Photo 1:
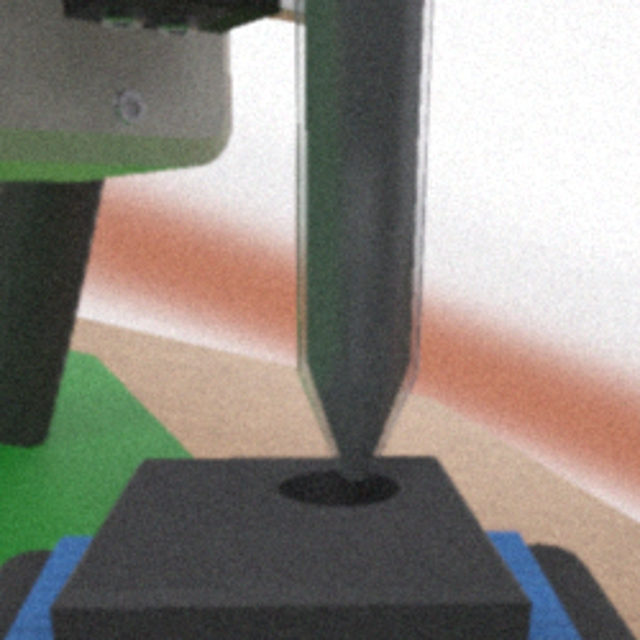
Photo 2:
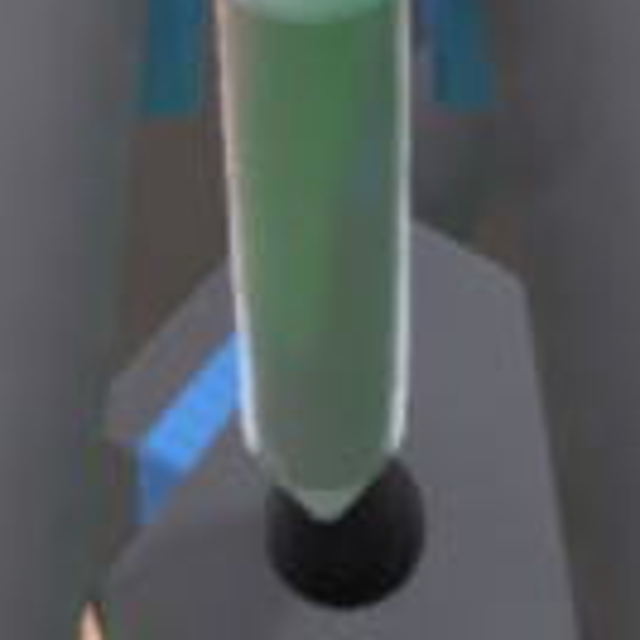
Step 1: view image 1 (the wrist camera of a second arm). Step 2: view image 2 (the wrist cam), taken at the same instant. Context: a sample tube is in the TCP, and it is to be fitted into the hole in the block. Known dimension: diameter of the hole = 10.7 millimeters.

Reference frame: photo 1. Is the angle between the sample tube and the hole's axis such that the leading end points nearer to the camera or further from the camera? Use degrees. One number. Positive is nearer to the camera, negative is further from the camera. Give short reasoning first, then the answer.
If it were straight, the sample tube would be seen about 74° from end-on
It's seen about 74° from end-on
Its back end leans 74 - 74 = 0°
So: 0
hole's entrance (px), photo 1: (339, 487)
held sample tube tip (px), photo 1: (356, 477)
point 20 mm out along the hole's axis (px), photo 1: (341, 244)
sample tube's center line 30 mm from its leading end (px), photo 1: (362, 88)
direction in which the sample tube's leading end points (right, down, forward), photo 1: [0.01, 0.94, 0.35]
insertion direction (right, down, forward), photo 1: [0.01, 0.94, 0.35]
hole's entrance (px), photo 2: (344, 521)
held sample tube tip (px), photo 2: (326, 498)
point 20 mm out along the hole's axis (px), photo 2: (340, 314)
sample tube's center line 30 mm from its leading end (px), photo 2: (317, 171)
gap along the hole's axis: 0.9 mm
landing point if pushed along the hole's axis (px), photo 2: (326, 507)
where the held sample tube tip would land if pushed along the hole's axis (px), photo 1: (355, 487)
